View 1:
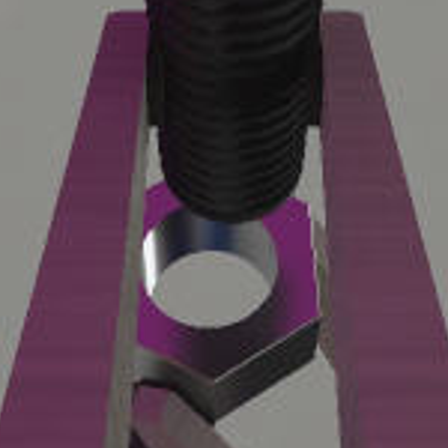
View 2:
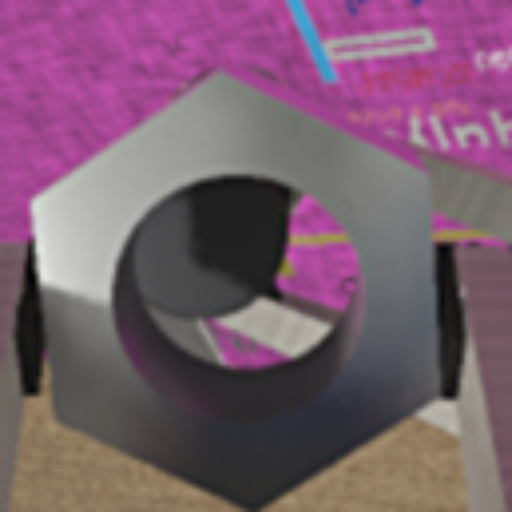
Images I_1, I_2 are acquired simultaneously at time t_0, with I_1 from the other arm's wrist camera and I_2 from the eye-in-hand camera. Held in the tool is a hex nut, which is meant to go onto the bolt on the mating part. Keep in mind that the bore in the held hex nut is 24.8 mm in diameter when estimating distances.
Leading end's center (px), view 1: [208, 262]
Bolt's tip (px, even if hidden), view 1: [232, 163]
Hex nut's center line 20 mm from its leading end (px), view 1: [210, 307]
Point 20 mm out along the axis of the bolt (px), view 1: [231, 220]
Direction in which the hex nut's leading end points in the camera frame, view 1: [0.00, -0.60, -0.80]
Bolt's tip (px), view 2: [199, 234]
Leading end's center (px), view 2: [245, 260]
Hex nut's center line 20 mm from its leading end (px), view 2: [238, 299]
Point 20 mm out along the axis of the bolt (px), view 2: [188, 263]
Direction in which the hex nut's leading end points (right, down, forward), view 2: [0.04, -0.20, 0.98]
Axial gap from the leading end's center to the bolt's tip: 25 mm
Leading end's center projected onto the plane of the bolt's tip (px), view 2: [251, 223]
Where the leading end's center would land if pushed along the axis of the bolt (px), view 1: [207, 193]

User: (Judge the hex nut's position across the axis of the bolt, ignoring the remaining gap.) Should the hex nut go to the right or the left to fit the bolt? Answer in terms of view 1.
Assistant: It should go to the right.

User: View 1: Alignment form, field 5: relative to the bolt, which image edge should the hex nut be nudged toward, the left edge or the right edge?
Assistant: Right edge

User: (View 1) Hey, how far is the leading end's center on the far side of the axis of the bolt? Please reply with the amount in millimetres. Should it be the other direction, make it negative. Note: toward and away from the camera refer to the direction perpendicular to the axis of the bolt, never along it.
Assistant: -6

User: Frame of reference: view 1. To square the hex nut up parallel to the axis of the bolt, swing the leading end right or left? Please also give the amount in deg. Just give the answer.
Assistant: Right, 0.4°

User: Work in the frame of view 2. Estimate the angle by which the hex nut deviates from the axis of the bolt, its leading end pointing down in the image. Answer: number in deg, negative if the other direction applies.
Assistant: -0.4

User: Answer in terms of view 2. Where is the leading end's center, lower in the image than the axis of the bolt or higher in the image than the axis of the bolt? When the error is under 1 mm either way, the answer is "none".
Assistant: Higher

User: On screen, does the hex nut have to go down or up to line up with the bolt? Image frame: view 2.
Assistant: Down
